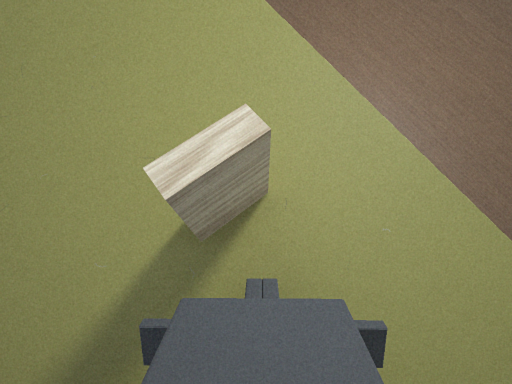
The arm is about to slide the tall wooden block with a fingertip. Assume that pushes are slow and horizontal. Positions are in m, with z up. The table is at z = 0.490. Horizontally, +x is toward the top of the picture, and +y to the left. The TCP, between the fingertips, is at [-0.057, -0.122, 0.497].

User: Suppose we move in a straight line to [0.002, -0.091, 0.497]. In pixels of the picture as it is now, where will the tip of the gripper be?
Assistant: [219, 199]

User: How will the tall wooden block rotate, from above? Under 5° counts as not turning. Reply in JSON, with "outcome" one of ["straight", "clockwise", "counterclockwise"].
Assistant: {"outcome": "clockwise"}

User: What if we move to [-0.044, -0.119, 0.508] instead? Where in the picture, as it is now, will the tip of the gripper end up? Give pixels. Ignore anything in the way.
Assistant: [256, 259]

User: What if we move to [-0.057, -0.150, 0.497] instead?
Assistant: [306, 283]
